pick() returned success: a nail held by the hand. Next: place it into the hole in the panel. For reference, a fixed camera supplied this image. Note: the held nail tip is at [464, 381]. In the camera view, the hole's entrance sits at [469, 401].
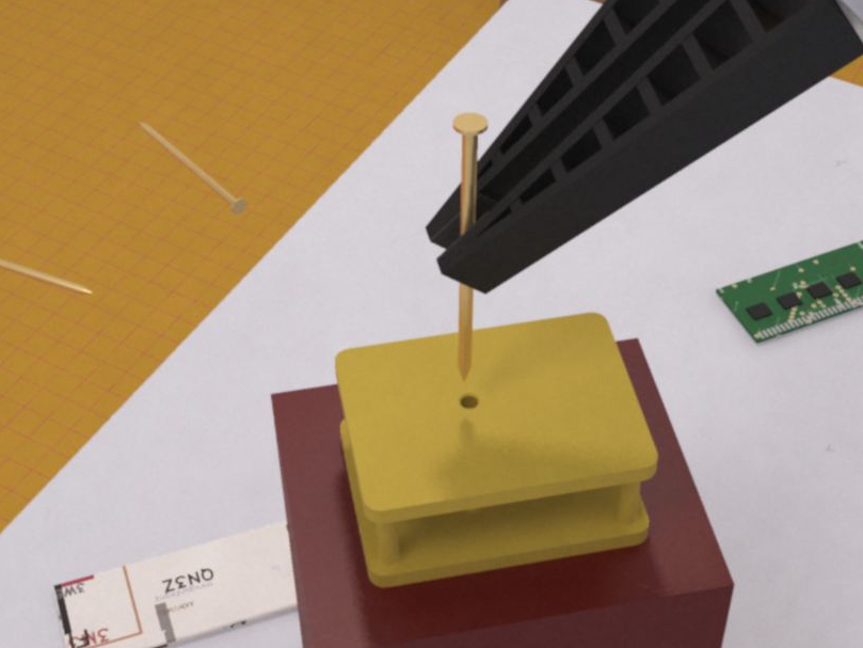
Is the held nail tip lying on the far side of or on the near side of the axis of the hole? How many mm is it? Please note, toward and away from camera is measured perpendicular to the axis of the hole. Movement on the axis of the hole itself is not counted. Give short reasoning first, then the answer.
Tip at [464, 381], hole at [469, 401]
Gap along the axis ≈ 8.6 mm
Pushed straight in, it lands at [464, 403]
Its miss has a component of 2.8 px to the near side
Scale that way ≈ 3.0 px/mm
Offset = 2.8 / 3.0 = 0.9 mm
=> near side, 0.9 mm
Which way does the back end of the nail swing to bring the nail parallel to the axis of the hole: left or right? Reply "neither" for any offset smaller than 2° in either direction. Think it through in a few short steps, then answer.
Tip at [464, 381]
50 mm back along its center line: [468, 218]
If it were straight, that would be at [464, 231]
The difference has a component of 3.8 px right
At about 4.42 px/mm, that's 3.8 / 4.42 = 0.9 mm
Its back end leans asin(0.9 / 50) = 1° that way, so its tip points left
=> neither
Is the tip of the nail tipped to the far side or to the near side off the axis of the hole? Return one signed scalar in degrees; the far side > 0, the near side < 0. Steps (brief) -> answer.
If it were straight, the nail would be seen about 42° from end-on
It's seen about 48° from end-on
Its back end leans 48 - 42 = 6° to the far side, so its tip points to the near side
=> -6
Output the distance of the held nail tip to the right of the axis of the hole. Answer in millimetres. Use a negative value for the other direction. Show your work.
Tip at [464, 381], hole at [469, 401]
Gap along the axis ≈ 8.6 mm
Pushed straight in, it lands at [464, 403]
Its miss has a component of 5.3 px left
Scale that way ≈ 3.99 px/mm
Offset = 5.3 / 3.99 = 1.3 mm
=> -1.3
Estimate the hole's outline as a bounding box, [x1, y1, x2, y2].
[460, 394, 478, 407]
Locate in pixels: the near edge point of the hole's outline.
[469, 407]
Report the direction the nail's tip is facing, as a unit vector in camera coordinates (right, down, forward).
[-0.01, 0.76, 0.64]
